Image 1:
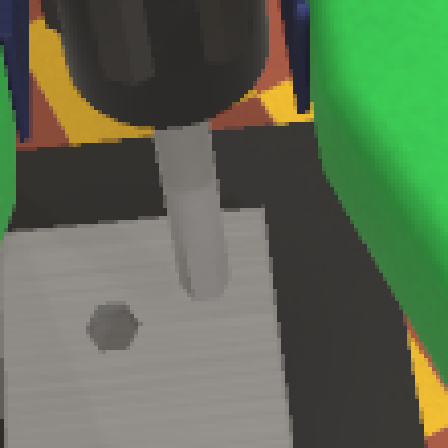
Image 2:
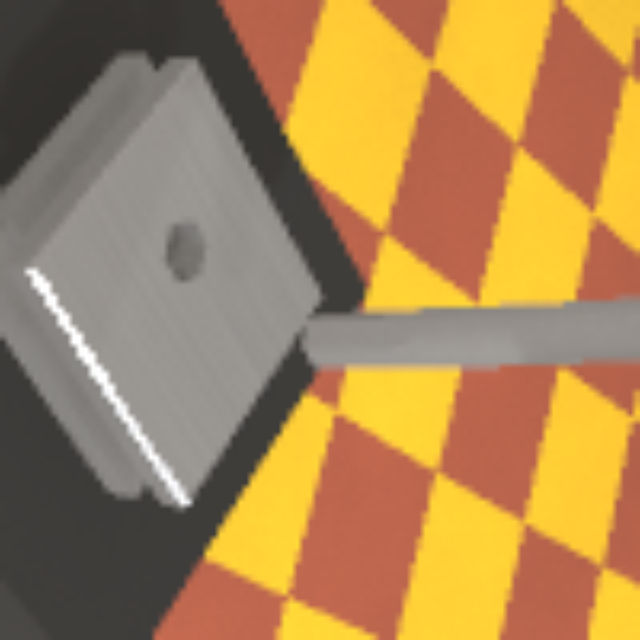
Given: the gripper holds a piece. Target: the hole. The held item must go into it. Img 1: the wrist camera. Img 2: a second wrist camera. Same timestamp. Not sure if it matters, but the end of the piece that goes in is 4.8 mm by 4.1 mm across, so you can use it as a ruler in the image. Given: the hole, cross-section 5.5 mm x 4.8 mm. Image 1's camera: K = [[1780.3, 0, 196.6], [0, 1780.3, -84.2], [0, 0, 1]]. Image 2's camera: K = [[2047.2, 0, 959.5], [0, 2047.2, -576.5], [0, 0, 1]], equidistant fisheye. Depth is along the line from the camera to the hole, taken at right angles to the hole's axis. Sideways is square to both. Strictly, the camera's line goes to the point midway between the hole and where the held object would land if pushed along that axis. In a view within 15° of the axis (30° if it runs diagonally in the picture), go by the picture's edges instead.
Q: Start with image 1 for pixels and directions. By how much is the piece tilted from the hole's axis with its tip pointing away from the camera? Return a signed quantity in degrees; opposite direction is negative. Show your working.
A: If it were straight, the piece would be seen about 23° from end-on
It's seen about 29° from end-on
Its rear end leans 29 - 23 = 6° away from the camera, so its tip points toward the camera
Answer: -6
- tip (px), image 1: (205, 282)
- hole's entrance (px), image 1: (112, 327)
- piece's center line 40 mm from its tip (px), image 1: (164, 26)
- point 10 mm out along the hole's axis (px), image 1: (105, 287)
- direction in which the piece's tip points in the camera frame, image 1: [0.08, 0.65, 0.76]
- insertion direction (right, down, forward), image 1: [0.03, 0.56, 0.83]
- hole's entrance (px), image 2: (185, 250)
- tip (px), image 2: (315, 340)
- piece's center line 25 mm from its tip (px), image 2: (592, 331)
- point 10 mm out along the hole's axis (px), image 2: (283, 261)
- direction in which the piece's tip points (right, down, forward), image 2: [-0.95, 0.21, 0.21]
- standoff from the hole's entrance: 8.3 mm
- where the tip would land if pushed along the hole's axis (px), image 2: (234, 330)
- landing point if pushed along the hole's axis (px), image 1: (207, 315)
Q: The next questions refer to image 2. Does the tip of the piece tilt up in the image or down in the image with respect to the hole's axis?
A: down
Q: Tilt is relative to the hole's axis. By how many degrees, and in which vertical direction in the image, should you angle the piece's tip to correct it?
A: 7° up
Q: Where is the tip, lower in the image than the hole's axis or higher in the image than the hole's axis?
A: lower
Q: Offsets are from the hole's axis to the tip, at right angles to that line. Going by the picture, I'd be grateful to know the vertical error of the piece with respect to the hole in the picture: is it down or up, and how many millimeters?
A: Down, 6.1 mm
